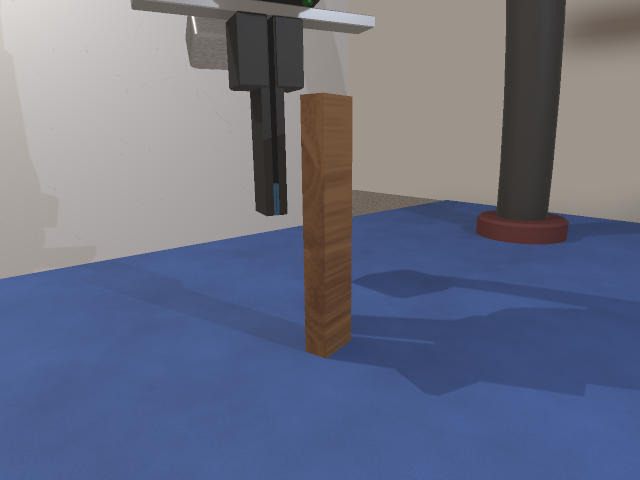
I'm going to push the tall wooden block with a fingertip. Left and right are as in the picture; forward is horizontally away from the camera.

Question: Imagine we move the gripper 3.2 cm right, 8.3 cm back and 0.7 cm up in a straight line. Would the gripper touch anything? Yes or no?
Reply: Yes
